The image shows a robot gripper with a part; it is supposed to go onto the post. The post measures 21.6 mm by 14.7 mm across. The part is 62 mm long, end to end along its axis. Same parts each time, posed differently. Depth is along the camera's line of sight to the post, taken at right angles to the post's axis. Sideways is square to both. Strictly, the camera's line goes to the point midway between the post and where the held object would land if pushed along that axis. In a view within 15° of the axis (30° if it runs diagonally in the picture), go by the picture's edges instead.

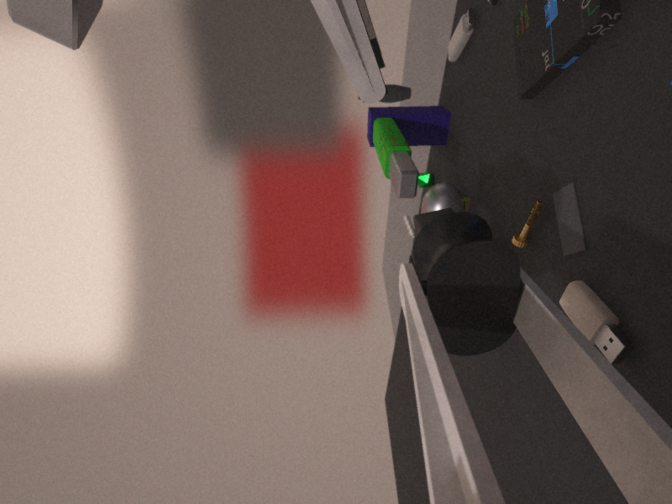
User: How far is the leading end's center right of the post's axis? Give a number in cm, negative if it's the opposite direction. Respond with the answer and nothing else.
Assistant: 0.2
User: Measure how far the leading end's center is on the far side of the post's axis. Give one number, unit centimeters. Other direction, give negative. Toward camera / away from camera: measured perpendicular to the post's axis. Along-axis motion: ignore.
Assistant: -0.2
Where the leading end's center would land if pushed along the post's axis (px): (410, 182)

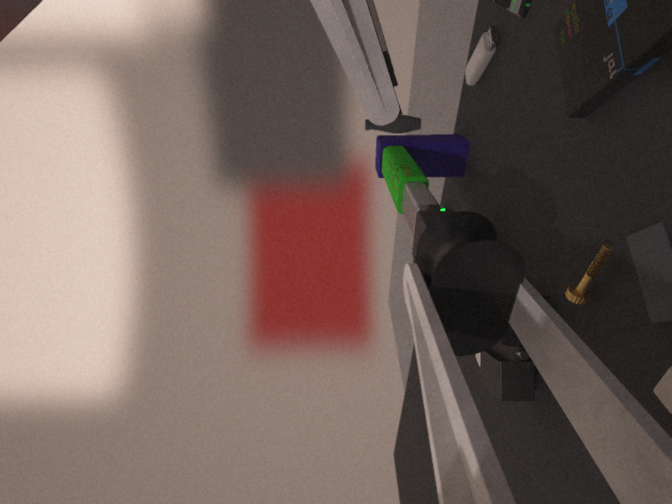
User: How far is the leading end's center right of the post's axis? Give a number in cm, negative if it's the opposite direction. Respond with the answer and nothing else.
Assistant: 0.0
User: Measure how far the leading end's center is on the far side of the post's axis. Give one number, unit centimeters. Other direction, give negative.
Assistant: 0.0
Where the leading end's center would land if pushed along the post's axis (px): (427, 223)
